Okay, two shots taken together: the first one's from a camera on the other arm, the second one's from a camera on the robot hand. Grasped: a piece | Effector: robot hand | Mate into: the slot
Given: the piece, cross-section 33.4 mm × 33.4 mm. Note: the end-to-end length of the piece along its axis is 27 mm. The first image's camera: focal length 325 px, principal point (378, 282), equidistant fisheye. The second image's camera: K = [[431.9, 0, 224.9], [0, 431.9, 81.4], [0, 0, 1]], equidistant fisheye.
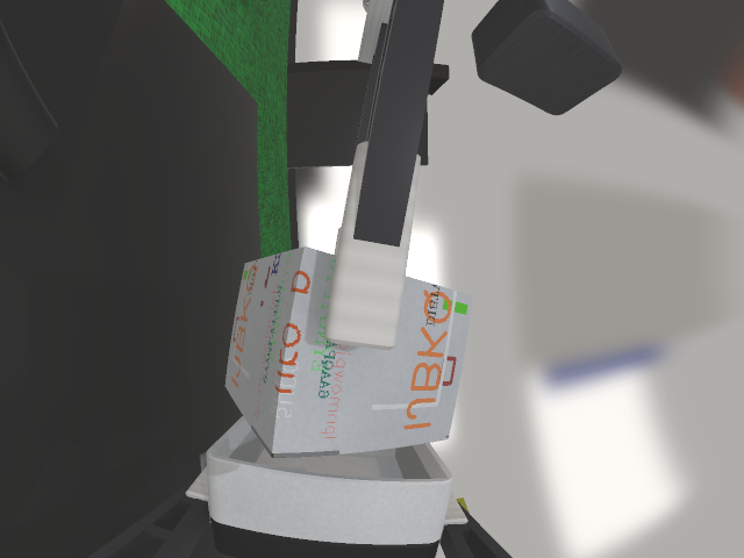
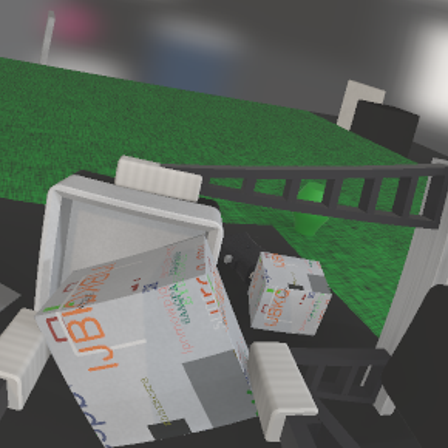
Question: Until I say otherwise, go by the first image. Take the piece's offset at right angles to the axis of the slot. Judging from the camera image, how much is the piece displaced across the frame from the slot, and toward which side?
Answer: 1.7 mm toward the left
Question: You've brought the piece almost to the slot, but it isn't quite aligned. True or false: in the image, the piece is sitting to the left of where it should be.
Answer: True
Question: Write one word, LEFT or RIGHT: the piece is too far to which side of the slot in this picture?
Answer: LEFT
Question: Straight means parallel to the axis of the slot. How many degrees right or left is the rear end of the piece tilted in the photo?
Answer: 3° right.
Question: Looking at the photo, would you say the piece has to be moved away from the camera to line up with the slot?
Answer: Yes
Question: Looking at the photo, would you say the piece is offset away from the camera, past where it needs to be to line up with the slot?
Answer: No
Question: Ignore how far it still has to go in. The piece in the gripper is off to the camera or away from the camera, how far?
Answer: To the camera, 11.7 mm.
